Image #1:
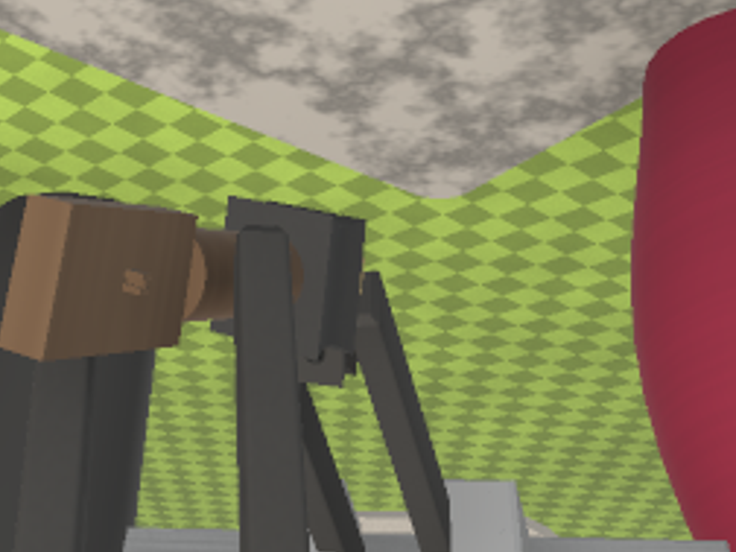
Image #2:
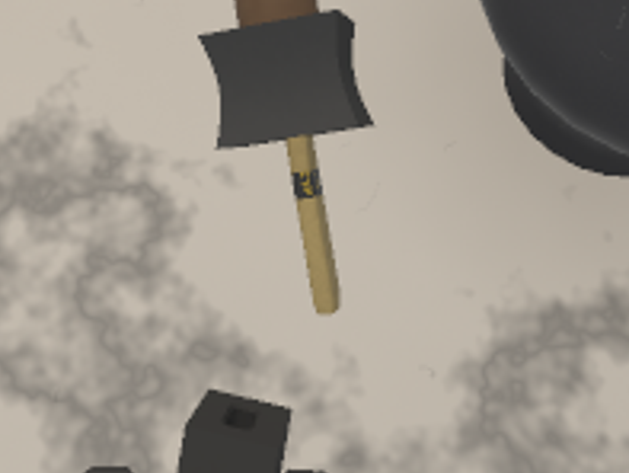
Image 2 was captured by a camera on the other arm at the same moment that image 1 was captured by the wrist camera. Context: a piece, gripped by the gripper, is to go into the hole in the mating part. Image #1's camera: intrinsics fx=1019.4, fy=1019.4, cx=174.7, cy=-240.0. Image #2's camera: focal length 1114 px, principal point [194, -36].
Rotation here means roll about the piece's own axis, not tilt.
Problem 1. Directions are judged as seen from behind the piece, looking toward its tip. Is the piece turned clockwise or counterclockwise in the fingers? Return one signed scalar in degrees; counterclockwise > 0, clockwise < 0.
-10

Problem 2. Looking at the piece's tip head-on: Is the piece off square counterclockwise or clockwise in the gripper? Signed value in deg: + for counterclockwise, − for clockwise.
10

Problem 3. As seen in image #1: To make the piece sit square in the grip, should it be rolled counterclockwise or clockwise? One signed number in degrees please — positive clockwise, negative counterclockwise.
-10

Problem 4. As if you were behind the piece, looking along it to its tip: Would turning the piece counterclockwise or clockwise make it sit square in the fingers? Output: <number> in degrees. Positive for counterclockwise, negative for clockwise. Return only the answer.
10
